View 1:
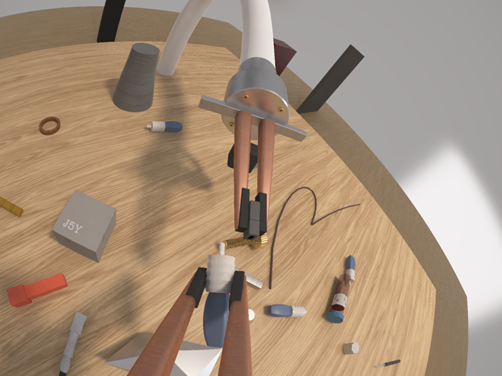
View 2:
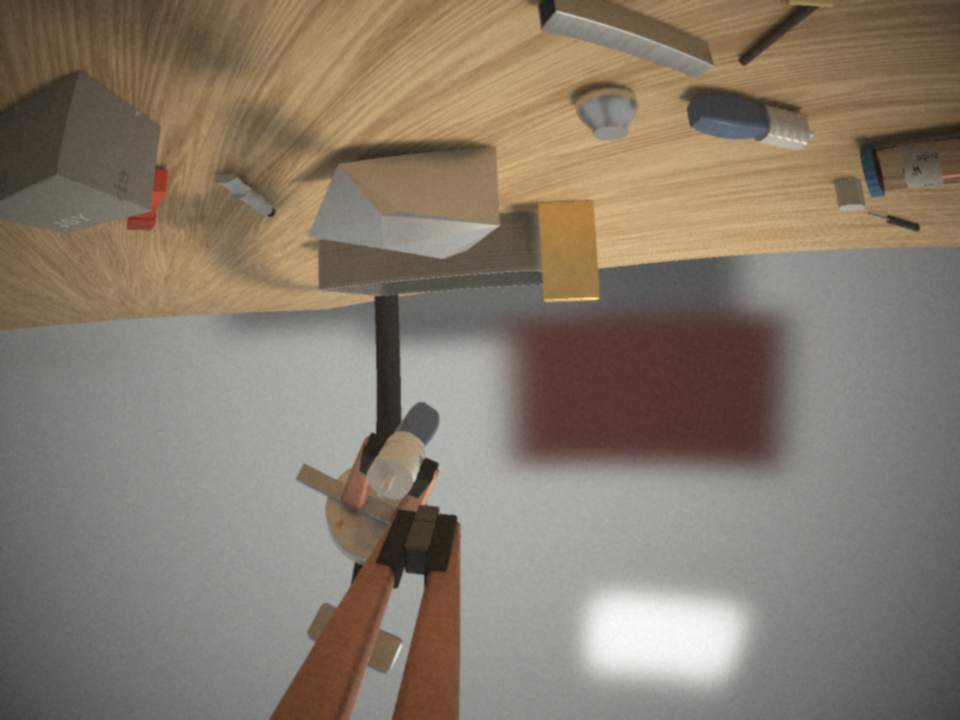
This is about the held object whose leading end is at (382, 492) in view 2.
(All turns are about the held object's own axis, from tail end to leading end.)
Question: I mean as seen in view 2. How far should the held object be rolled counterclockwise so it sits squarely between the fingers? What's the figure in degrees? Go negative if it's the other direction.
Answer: 9
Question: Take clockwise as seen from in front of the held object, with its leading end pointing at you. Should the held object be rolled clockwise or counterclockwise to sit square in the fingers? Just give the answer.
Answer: counterclockwise
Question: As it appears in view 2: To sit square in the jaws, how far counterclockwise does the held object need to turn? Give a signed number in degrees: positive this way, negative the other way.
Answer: 9
